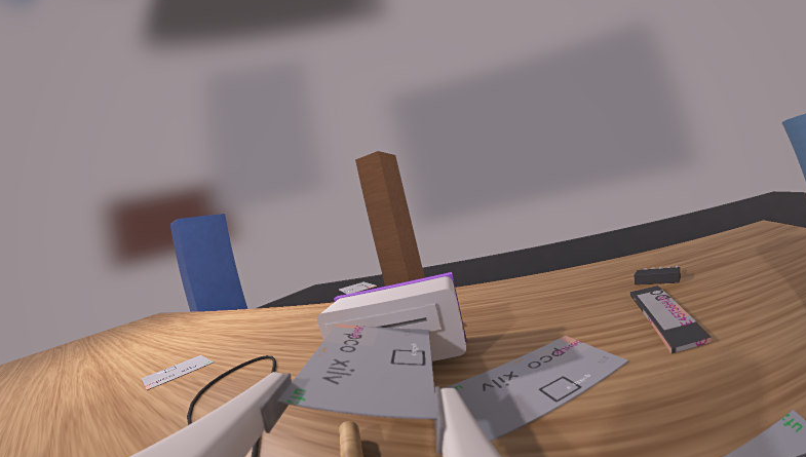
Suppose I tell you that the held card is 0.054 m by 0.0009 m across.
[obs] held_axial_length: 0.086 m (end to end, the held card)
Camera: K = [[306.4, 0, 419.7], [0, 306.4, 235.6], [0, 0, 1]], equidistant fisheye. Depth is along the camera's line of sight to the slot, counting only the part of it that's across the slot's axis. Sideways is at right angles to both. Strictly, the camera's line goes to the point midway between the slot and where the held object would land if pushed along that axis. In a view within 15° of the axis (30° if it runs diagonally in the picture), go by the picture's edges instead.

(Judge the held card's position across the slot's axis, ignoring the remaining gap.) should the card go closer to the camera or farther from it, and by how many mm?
farther from the camera, 1.4 mm
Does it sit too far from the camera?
No.
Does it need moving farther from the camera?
Yes.
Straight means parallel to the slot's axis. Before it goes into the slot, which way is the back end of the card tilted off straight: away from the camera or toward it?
The back end is tilted 3° toward the camera.
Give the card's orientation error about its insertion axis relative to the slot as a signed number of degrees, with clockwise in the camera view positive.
16°
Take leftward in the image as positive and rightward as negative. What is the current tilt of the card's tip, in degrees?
4°
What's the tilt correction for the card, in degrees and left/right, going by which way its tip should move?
4° right
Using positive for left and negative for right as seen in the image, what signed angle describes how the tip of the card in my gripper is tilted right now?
4°
